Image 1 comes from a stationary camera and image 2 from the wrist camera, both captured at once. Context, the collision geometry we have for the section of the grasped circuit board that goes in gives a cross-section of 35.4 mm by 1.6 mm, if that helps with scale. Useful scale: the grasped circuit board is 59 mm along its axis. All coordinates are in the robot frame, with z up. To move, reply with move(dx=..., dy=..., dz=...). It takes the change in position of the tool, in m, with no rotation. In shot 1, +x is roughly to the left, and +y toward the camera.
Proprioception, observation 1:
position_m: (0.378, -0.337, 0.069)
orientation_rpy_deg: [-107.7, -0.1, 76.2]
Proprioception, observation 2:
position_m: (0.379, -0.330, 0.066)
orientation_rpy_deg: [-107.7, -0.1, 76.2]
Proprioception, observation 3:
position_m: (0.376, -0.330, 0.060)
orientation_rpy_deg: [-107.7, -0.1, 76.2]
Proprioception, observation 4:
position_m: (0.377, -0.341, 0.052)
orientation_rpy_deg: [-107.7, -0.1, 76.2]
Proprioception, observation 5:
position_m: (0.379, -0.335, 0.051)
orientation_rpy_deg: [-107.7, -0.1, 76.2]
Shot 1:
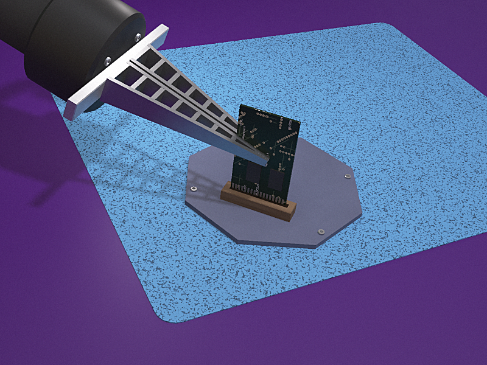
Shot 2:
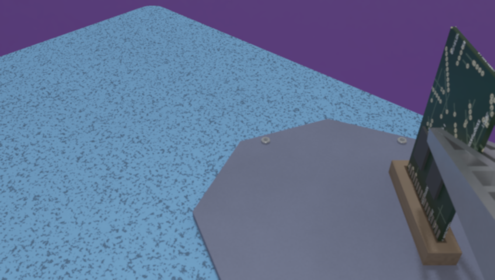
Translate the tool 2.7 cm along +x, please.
move(dx=0.027, dy=0.000, dz=0.000)
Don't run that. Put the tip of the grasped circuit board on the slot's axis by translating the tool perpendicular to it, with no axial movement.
move(dx=-0.001, dy=0.000, dz=0.000)
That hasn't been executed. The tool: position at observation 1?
(0.378, -0.337, 0.069)
